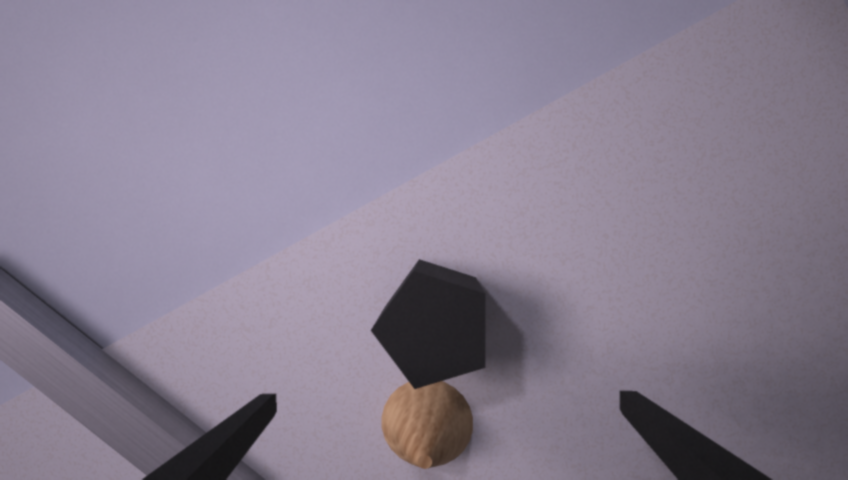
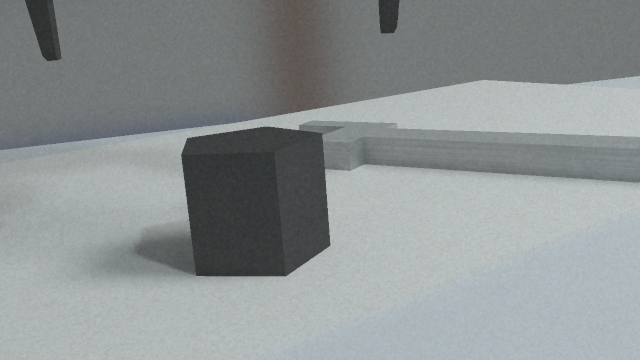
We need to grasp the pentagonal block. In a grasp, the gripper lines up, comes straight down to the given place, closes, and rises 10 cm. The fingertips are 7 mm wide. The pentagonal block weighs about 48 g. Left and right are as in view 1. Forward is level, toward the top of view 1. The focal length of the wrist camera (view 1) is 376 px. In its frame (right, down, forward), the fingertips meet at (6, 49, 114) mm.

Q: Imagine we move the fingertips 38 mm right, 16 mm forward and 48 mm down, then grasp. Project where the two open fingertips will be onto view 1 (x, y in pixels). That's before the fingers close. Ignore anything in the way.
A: (410, 312) and (658, 308)

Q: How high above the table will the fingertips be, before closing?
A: 19 mm

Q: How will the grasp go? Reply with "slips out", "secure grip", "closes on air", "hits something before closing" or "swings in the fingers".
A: hits something before closing

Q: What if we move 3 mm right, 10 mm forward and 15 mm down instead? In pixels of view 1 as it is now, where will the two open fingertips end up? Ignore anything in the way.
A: (303, 353) and (607, 349)

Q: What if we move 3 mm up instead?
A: (272, 407) and (624, 404)

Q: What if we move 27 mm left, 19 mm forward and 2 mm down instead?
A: (192, 338) and (526, 333)

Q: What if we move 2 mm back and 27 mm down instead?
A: (308, 370) and (584, 367)

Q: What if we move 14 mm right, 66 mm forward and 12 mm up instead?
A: (303, 184) and (710, 171)

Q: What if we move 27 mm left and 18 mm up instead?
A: (145, 434) and (542, 433)

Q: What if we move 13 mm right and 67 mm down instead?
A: (362, 334) and (580, 331)
